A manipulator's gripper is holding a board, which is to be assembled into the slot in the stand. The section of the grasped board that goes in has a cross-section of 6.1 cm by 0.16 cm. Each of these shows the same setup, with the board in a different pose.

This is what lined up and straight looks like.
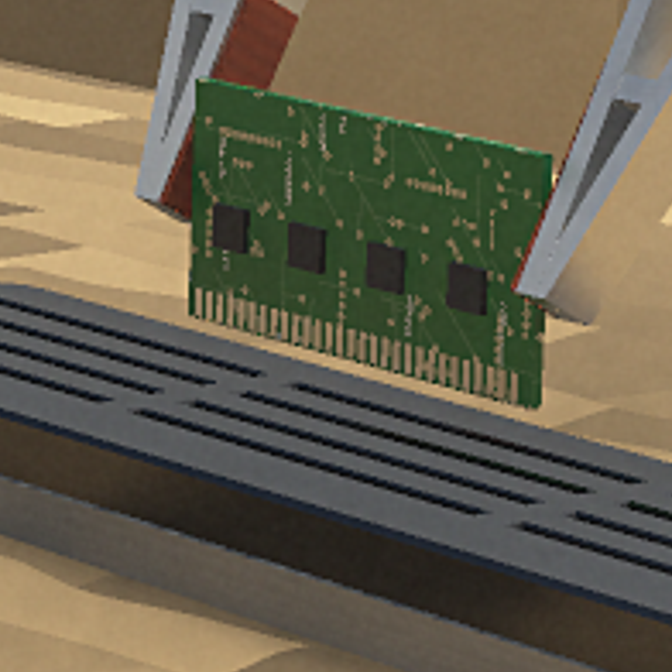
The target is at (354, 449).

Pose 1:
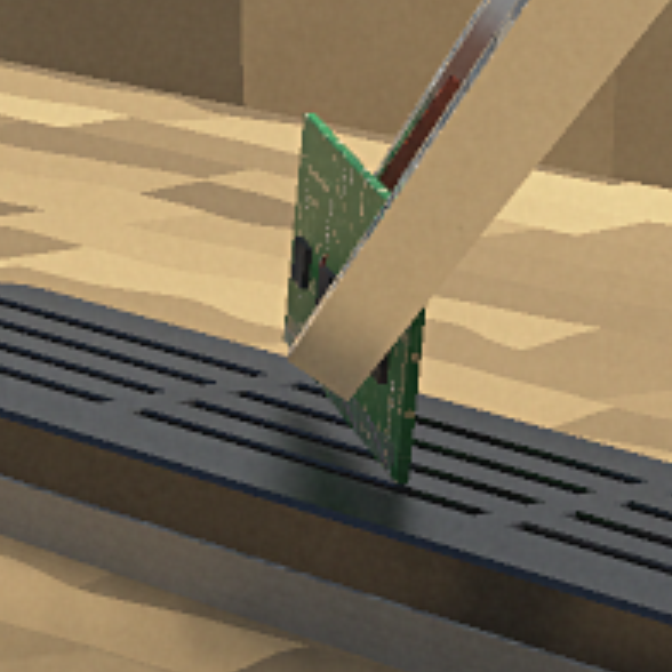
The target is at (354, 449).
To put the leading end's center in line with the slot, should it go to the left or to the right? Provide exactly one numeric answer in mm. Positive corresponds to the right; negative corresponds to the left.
2
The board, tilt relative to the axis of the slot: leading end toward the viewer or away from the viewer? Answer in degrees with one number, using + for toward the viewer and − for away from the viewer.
-3
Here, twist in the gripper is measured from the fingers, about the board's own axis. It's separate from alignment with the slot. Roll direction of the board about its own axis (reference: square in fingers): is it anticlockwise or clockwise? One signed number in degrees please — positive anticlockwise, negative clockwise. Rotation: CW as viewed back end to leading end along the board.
18
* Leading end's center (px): (342, 410)
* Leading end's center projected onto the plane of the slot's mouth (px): (342, 431)

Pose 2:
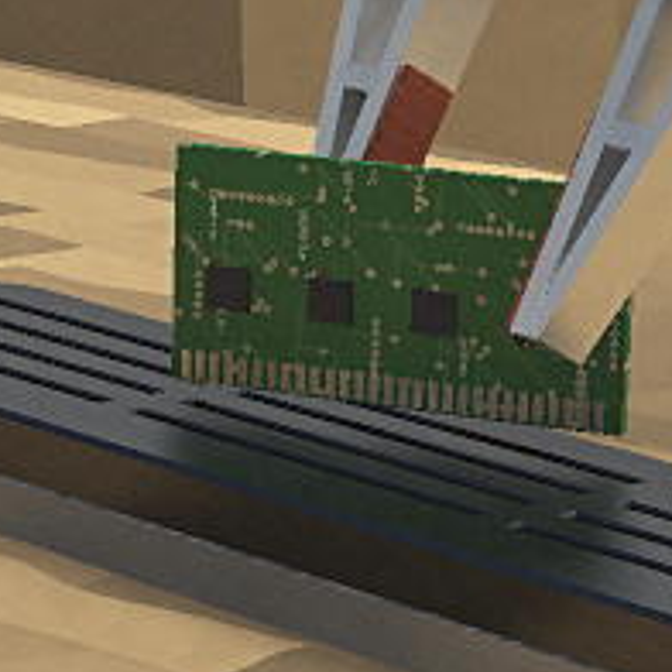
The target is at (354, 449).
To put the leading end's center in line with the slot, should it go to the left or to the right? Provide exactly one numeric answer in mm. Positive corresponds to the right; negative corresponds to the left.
-5
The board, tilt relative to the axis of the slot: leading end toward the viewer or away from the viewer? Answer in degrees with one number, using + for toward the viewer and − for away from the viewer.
0
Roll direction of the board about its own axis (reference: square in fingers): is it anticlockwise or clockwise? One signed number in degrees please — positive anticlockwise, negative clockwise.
23
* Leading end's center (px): (394, 406)
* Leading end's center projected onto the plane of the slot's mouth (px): (393, 427)

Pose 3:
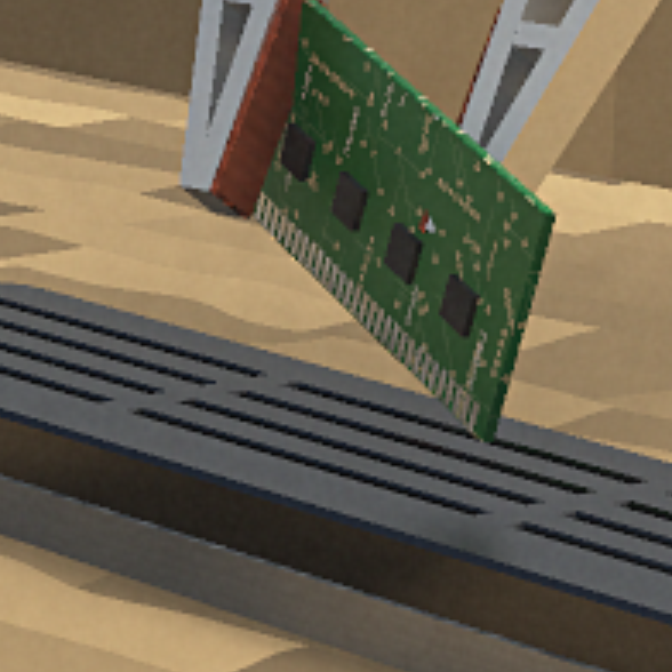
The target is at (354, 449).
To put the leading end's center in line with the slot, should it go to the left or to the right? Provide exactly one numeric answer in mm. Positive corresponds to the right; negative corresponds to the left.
-1
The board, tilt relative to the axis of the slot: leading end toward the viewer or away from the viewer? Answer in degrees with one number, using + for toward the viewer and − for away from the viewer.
-12
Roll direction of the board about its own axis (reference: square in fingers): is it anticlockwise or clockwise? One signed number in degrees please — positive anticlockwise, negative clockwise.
-26
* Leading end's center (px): (366, 325)
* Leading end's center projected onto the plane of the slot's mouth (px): (362, 433)
